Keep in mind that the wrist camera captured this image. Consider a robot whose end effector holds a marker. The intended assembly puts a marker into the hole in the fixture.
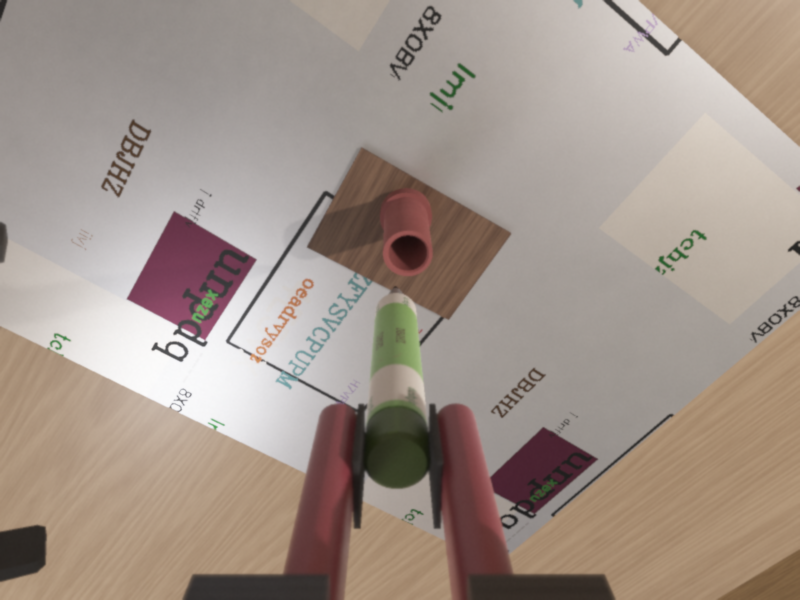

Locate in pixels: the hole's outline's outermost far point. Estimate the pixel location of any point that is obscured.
[408, 271]
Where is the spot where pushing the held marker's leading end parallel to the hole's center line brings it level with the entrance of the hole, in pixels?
[395, 279]
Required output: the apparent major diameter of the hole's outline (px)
39 px
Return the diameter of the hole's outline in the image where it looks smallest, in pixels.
35 px
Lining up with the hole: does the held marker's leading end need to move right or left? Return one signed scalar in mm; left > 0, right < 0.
-5.3
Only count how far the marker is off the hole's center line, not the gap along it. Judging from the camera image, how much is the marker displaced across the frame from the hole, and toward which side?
5.3 mm toward the left
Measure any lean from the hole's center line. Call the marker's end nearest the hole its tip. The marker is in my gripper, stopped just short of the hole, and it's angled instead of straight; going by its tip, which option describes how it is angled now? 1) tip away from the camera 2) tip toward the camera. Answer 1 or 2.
1
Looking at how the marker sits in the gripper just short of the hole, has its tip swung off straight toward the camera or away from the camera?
Its tip has swung 10° away from the camera.
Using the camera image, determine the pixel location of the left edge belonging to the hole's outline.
[388, 254]
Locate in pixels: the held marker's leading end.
[395, 287]
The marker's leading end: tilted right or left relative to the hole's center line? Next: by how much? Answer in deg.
0°
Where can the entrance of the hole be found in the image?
[407, 253]
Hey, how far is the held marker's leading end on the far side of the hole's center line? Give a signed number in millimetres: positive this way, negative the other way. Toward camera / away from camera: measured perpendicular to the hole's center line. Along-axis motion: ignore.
11.2
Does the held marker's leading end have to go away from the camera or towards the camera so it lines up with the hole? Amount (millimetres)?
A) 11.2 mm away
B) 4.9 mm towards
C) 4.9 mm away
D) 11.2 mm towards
D
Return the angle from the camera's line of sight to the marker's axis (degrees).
18°
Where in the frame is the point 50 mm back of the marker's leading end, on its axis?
[395, 336]
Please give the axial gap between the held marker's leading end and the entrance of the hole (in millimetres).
7.4 mm
